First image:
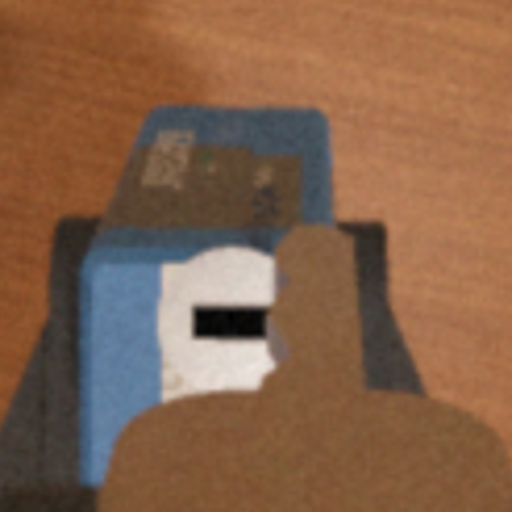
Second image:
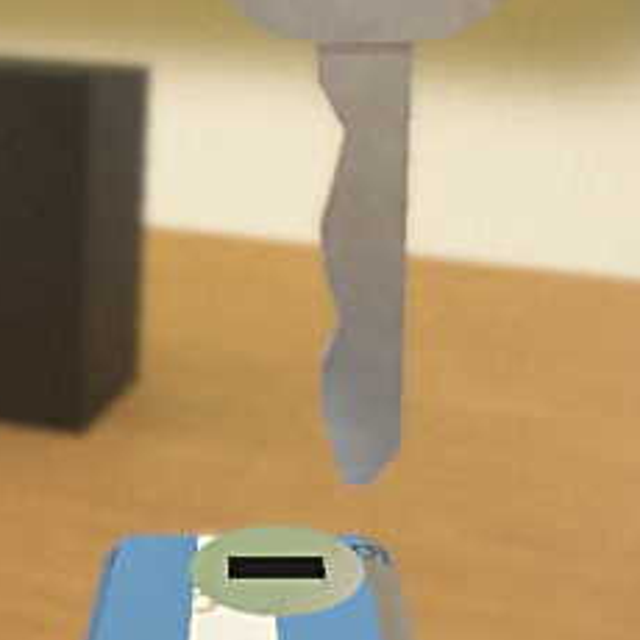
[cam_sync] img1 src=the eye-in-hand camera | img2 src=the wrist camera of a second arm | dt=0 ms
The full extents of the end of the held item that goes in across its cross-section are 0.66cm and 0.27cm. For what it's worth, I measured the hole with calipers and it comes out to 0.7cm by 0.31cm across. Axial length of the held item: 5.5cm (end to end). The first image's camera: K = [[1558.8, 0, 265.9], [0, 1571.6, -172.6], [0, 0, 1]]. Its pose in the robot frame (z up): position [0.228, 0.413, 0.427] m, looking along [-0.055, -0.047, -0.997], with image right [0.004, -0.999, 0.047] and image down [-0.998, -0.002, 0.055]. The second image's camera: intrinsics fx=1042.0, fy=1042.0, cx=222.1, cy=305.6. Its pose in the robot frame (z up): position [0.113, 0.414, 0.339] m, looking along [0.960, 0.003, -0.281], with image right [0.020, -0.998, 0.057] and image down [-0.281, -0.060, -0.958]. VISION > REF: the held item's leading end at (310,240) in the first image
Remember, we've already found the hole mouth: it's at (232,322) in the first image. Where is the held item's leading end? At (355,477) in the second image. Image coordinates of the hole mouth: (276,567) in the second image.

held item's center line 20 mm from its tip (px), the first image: (310,334)
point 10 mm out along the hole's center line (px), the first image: (226,370)
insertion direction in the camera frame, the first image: [0.02, -0.05, 1.00]
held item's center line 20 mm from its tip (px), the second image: (359,228)
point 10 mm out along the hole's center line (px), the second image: (276,440)
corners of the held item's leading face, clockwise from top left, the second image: (341,470), (366,470), (370,485), (344,485)
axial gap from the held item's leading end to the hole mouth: 3.3 mm
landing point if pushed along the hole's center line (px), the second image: (354,515)
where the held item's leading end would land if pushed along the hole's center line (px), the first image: (310,228)
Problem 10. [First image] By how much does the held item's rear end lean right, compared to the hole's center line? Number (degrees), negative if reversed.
0
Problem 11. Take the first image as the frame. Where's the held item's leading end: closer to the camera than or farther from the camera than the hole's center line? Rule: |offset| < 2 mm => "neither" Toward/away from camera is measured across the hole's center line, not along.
closer
